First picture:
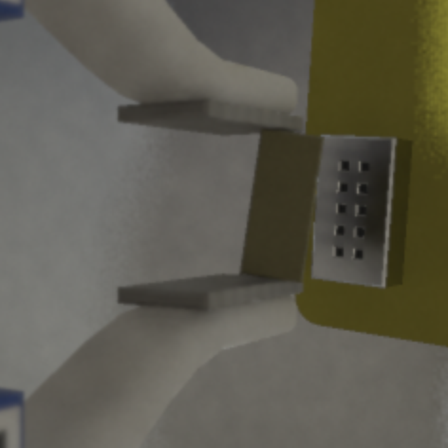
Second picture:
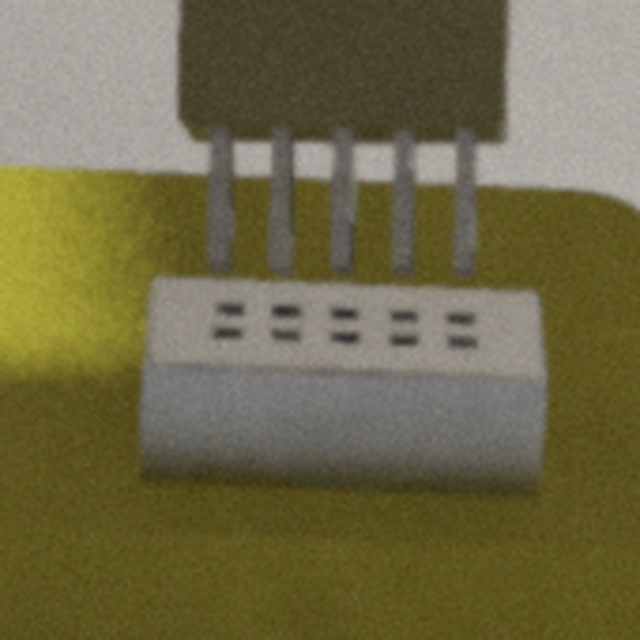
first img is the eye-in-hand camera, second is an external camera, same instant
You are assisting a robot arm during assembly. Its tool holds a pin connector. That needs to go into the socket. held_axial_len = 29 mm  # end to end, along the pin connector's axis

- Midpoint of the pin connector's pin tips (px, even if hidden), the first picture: [281, 202]
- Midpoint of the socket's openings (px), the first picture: [351, 209]
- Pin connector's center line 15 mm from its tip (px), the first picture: [281, 204]
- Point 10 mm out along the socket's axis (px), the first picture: [323, 210]
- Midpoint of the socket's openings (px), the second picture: [345, 325]
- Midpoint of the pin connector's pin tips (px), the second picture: [342, 270]
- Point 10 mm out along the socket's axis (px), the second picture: [352, 167]
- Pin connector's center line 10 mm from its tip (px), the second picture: [344, 94]
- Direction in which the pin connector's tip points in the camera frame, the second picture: [-0.01, 1.00, 0.04]
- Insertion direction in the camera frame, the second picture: [-0.05, 0.85, 0.52]
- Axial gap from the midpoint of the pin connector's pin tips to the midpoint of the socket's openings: 7.2 mm
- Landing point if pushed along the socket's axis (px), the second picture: [337, 385]
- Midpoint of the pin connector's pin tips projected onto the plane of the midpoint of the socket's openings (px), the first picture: [303, 202]

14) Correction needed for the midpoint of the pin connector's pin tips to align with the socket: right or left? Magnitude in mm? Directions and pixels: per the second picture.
0.3 mm right

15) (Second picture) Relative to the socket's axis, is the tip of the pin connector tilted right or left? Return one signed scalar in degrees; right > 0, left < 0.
+1.8

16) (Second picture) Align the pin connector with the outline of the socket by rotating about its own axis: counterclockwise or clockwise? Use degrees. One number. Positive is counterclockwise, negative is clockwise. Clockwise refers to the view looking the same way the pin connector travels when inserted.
+4.4

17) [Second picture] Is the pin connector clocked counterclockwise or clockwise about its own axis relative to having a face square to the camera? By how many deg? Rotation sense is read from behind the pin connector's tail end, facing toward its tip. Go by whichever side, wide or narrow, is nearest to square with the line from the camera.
3.5° clockwise

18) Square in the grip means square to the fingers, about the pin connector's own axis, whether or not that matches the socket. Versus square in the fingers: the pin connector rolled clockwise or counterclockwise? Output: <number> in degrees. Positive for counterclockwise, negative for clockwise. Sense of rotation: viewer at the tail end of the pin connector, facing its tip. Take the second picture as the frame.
-8.5

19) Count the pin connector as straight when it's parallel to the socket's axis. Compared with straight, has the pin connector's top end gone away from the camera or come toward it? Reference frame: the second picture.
Away

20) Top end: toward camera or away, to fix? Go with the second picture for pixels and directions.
toward

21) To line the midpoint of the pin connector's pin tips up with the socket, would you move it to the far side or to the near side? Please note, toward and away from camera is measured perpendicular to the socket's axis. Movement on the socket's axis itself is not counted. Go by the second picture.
Far side
